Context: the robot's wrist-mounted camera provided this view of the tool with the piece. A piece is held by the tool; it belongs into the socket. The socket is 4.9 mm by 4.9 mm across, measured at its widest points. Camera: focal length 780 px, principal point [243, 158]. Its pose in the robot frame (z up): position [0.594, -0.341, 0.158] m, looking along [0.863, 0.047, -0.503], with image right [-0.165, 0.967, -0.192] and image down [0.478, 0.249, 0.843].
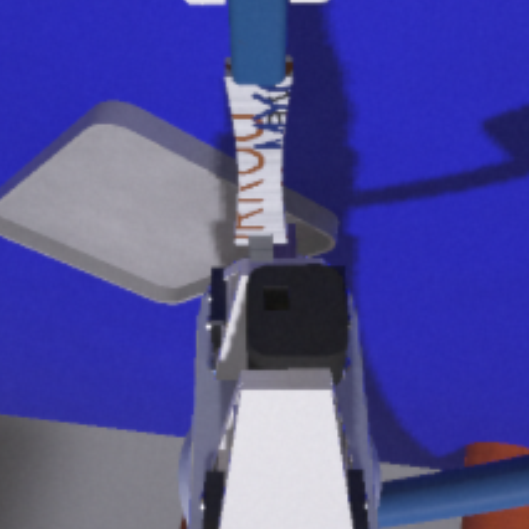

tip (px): [260, 252]
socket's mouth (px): [276, 298]
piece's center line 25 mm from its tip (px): [259, 171]
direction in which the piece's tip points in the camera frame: [0.02, 0.63, 0.78]
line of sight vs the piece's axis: 32 degrees
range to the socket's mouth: 15.7 cm
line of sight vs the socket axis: 29 degrees
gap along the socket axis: 11.9 mm
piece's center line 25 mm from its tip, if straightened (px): [259, 171]
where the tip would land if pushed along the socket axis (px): [261, 284]

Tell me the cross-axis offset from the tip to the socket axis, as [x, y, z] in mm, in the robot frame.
[-1.1, 3.3, 2.5]

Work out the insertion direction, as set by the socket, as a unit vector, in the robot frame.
[0.97, 0.22, 0.14]

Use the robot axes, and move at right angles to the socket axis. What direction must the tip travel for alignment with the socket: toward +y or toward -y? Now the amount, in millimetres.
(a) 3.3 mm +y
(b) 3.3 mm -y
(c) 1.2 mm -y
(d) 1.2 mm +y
a

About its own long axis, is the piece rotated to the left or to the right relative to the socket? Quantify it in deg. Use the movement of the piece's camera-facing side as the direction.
Can't tell exactly from this view: somewhere between 22 degrees left and 9 degrees right. I'd look again from closer, or from another side.

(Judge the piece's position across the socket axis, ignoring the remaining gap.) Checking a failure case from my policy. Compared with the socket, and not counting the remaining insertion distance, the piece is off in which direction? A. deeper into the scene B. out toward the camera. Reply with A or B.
A

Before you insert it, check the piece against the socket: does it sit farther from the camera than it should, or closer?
Farther
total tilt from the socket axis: 0 degrees
